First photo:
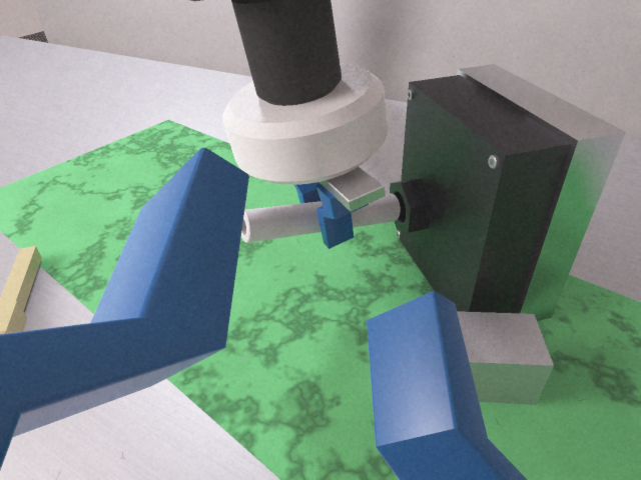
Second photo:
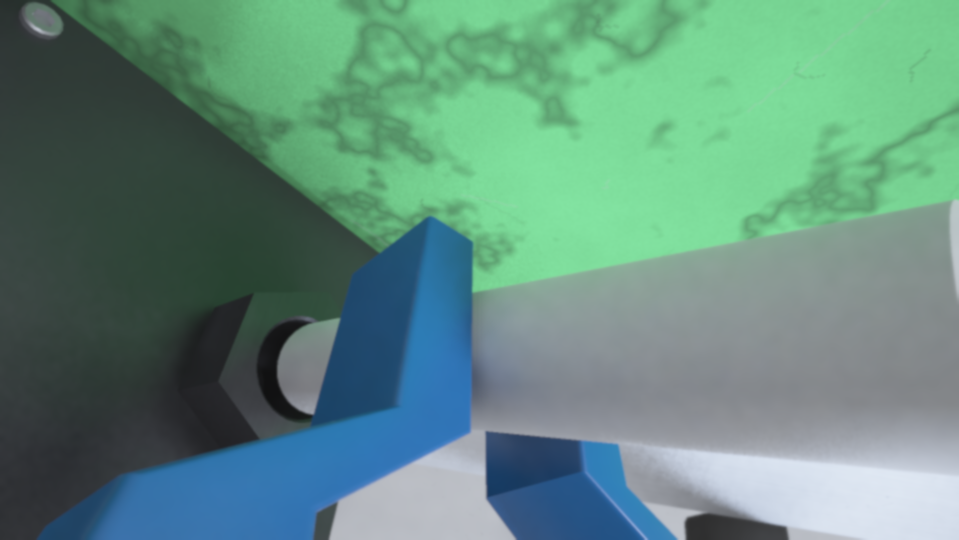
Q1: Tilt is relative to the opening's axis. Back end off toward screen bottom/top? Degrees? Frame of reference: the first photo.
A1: Toward screen top, 3°

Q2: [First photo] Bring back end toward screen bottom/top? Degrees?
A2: Toward screen bottom, 3°

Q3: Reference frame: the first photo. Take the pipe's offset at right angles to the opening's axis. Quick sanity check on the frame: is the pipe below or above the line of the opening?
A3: Above

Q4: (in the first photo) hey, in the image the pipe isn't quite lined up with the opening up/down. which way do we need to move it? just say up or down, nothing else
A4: down

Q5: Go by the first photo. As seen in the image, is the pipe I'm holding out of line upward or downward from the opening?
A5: upward

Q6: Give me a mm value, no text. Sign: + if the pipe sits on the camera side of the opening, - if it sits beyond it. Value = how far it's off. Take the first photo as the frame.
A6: -1

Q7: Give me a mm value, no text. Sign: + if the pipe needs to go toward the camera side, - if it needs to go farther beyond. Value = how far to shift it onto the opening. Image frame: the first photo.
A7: 1

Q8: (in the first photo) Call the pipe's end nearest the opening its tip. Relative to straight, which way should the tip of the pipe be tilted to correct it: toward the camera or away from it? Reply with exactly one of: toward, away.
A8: toward

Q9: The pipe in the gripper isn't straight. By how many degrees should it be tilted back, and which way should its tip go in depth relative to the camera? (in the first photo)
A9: 15°, tip toward the camera

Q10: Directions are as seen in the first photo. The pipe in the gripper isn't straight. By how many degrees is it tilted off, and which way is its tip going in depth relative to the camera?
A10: 15°, tip away from the camera
